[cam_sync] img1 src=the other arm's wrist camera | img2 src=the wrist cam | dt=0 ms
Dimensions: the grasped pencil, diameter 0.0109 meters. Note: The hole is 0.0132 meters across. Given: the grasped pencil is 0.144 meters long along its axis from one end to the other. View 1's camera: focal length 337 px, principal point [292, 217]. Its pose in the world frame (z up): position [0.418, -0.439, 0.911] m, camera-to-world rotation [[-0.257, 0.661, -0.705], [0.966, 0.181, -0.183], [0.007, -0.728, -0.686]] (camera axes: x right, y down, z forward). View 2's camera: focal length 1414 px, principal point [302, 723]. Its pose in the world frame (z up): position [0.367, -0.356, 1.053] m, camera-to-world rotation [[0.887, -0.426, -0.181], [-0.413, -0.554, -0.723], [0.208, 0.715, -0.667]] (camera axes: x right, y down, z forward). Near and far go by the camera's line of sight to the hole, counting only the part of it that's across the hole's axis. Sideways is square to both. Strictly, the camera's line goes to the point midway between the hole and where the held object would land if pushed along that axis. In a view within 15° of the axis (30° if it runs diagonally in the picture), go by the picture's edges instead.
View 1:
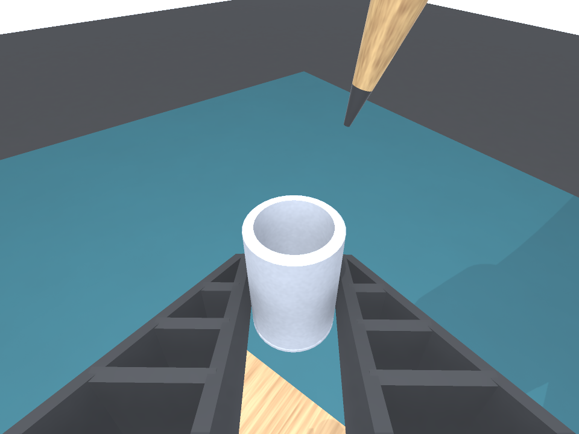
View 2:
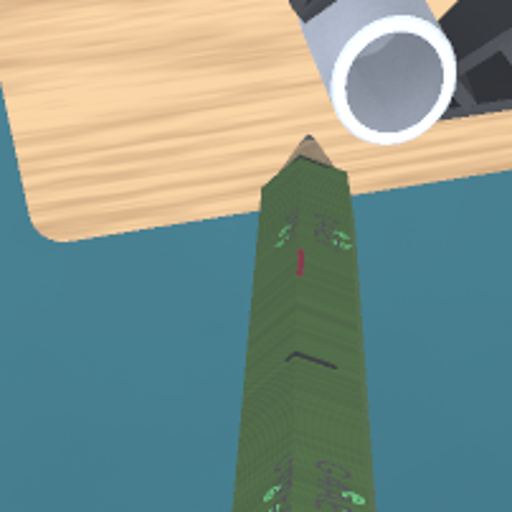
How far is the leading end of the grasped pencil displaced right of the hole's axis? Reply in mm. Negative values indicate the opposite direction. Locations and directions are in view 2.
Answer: -12.5
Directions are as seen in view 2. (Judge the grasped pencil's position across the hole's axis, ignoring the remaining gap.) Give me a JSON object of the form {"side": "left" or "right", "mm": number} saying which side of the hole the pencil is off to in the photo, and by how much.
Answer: {"side": "left", "mm": 12.5}
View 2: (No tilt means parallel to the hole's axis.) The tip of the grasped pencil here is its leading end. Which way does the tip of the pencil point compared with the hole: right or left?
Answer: Right
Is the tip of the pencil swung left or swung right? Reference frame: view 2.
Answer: It's swung right.
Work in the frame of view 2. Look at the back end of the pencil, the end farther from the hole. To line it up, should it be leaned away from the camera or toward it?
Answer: Away
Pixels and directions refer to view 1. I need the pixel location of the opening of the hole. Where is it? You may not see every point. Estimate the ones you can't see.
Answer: [294, 225]
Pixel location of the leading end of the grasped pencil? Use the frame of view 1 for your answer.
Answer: [346, 125]
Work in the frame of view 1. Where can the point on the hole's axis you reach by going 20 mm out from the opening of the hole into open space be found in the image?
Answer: [295, 105]
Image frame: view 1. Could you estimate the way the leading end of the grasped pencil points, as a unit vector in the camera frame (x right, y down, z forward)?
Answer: [-0.27, 0.74, 0.62]
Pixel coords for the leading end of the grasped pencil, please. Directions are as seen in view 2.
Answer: [308, 138]
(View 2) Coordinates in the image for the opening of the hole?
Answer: [394, 83]
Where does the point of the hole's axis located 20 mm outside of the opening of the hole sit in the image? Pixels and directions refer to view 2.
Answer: [430, 157]
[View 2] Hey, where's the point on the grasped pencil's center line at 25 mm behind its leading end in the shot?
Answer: [308, 203]
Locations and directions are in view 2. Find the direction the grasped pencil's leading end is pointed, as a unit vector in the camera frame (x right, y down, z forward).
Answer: [0.01, -0.61, 0.79]
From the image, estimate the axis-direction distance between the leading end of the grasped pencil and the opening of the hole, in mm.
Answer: 12.3
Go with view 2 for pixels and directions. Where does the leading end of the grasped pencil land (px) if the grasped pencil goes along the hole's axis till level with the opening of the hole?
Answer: [291, 93]
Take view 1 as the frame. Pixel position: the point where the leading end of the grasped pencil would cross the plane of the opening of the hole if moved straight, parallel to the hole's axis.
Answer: [339, 186]
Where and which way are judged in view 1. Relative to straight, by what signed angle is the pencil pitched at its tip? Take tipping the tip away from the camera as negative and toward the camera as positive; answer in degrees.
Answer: +2.3°
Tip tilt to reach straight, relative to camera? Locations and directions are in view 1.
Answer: 2.3° away from the camera.
